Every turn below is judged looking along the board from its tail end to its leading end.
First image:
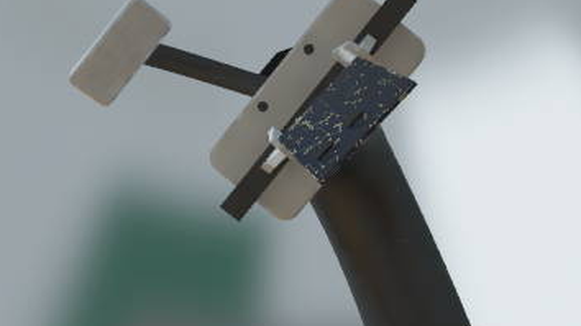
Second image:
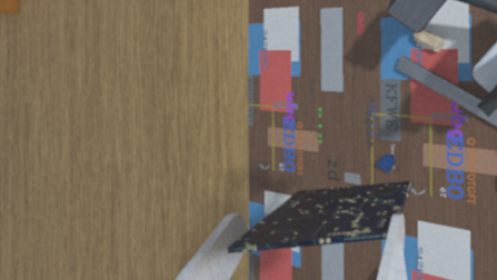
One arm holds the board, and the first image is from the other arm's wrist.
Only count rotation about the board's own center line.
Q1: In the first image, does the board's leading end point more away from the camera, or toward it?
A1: Toward

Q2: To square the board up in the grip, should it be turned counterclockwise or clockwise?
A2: Clockwise

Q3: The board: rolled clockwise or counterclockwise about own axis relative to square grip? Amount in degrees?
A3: Counterclockwise, 5 deg
